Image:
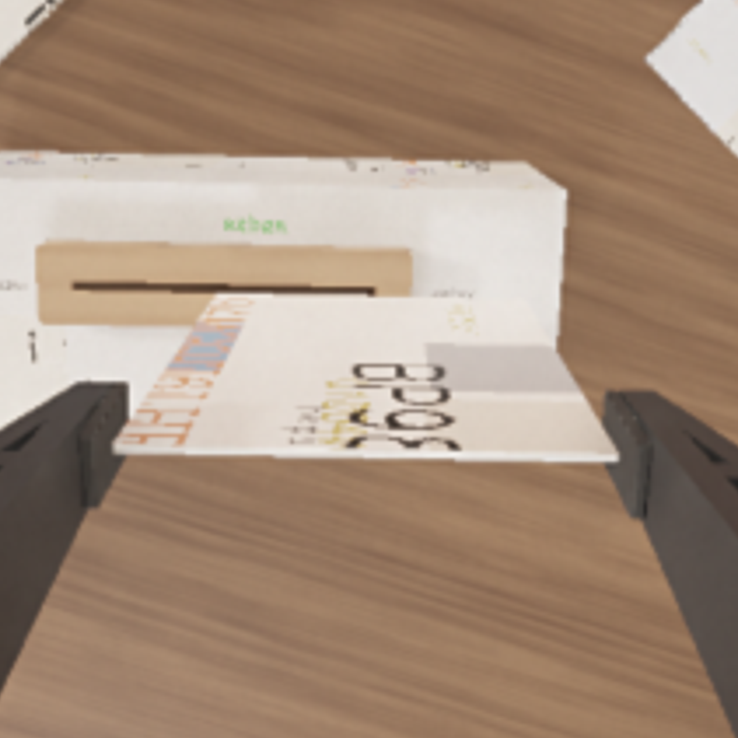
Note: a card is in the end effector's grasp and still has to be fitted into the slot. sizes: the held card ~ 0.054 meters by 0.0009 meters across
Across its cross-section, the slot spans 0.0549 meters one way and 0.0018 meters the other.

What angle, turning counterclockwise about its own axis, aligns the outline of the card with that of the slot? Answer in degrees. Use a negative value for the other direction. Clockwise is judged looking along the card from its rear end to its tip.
-0.2
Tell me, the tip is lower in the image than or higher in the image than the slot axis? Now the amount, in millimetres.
Lower, 0.7 mm
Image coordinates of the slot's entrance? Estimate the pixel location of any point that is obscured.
(223, 289)
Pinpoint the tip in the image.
(370, 298)
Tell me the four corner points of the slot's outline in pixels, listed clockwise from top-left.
(74, 280), (373, 287), (373, 297), (74, 290)
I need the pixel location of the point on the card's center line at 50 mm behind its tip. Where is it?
(368, 369)
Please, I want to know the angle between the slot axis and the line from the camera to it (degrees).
12.7°
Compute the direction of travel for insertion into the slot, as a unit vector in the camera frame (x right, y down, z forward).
[0.01, -0.26, 0.96]
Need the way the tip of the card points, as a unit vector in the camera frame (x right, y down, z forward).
[0.01, -0.26, 0.96]
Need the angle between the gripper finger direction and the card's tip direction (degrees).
2.7°
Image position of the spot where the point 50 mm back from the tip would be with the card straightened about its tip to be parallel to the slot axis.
(370, 369)
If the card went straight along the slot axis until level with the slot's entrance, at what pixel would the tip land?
(370, 293)
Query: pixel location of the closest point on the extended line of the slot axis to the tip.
(220, 294)
